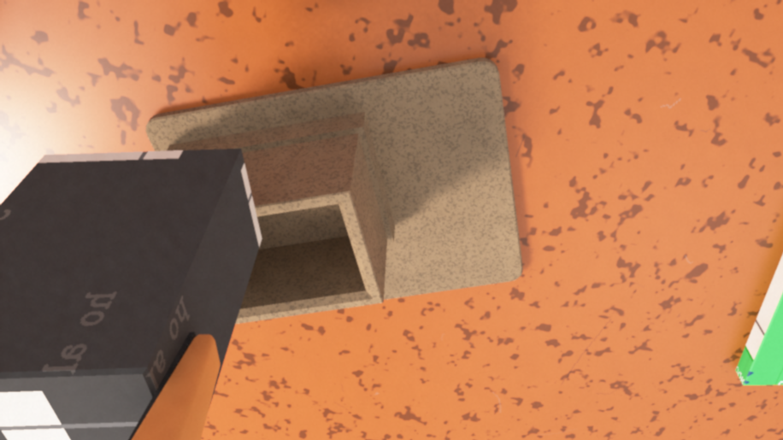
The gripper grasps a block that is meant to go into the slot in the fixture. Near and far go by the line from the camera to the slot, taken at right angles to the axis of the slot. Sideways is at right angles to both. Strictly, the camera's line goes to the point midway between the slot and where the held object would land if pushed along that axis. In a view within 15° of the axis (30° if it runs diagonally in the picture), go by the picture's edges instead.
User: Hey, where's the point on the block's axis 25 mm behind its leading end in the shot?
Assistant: [126, 256]
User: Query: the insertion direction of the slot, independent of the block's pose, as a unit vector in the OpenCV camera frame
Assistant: [-0.02, -0.61, 0.79]
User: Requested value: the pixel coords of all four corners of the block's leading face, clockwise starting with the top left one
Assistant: [50, 155], [239, 149], [259, 234], [86, 240]
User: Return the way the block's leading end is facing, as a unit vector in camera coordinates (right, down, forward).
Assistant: [-0.02, -0.61, 0.79]
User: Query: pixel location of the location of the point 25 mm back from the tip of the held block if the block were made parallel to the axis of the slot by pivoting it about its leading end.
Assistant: [126, 256]
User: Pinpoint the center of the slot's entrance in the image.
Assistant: [264, 266]
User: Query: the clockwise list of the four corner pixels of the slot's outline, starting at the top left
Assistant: [155, 236], [337, 207], [365, 294], [199, 319]
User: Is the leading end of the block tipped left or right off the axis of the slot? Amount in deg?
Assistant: 0°
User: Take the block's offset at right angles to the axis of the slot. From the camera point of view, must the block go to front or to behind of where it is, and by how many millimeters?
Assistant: To behind, 17.1 mm
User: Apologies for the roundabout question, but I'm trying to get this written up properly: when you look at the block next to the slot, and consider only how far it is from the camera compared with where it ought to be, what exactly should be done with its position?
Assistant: Move it farther from the camera
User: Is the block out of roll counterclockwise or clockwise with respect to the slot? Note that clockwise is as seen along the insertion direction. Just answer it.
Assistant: Clockwise
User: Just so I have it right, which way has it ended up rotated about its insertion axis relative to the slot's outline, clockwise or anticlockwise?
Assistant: Clockwise
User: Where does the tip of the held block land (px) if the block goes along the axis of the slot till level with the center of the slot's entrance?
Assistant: [168, 181]
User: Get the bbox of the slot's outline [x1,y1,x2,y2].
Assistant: [155, 207, 365, 319]
